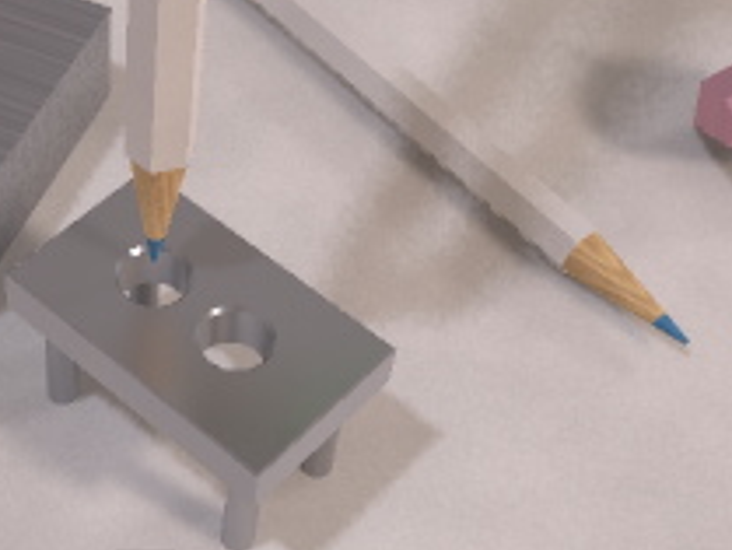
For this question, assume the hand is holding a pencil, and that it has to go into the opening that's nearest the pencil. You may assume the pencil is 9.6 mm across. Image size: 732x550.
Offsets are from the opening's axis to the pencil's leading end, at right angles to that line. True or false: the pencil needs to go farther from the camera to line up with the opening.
False
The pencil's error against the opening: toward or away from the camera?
Away
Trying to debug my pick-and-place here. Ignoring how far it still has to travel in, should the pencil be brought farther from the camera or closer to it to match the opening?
Closer
